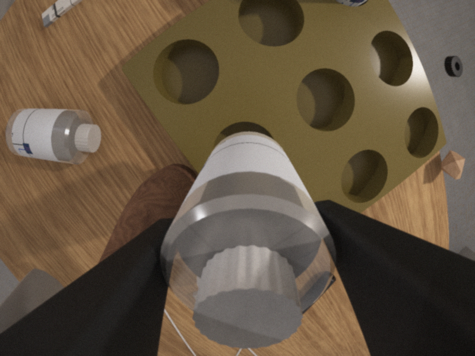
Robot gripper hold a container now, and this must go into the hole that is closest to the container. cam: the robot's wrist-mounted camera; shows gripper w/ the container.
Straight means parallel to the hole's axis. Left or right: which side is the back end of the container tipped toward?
Left
